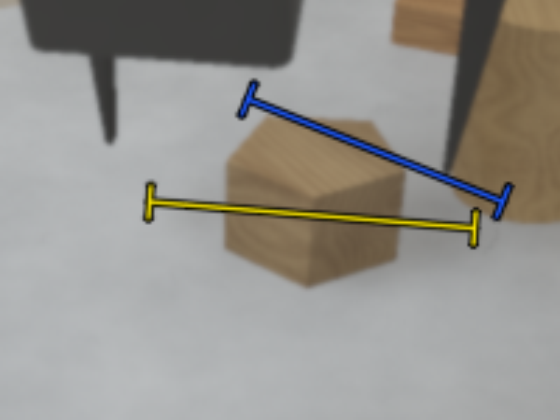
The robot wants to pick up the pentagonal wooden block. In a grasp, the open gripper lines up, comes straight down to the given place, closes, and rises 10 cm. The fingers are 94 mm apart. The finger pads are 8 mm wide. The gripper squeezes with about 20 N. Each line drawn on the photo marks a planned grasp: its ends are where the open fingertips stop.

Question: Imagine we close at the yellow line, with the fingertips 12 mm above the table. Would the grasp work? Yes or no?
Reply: Yes
